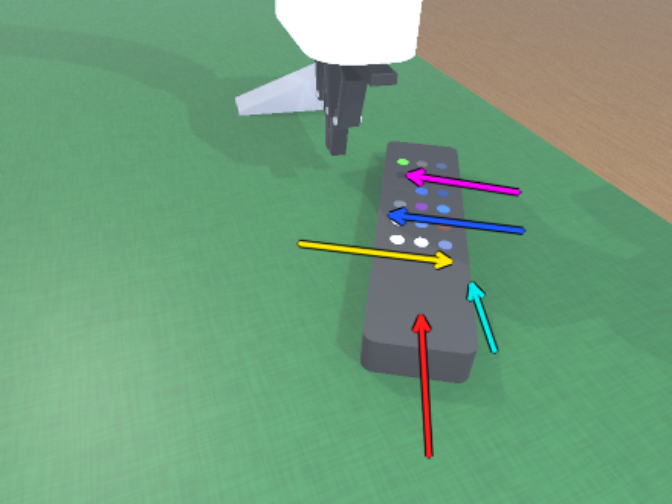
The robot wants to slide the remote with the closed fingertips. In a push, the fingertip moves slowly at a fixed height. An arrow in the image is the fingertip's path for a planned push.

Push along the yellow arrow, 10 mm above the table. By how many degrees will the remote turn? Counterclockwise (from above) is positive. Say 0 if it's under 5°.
27
